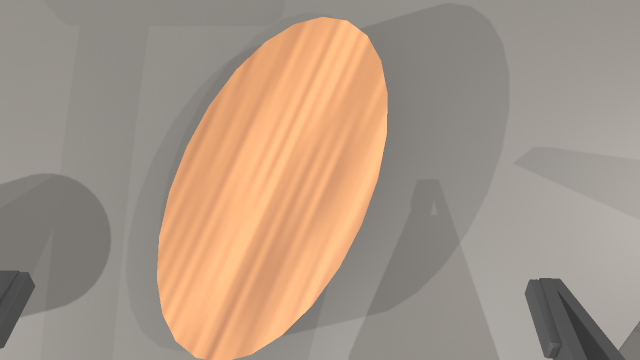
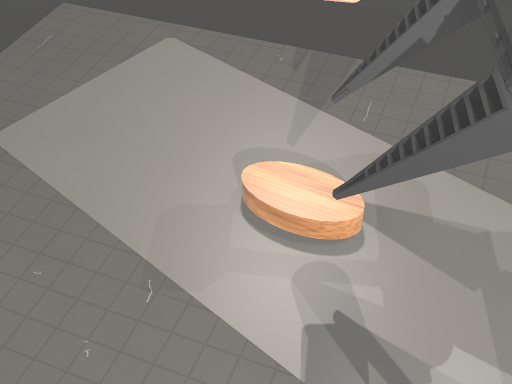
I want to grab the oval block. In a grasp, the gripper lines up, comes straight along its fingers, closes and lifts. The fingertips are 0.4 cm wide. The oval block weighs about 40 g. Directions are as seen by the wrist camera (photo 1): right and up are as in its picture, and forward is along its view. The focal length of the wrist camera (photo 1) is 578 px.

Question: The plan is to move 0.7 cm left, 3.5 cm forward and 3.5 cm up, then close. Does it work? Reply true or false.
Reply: false
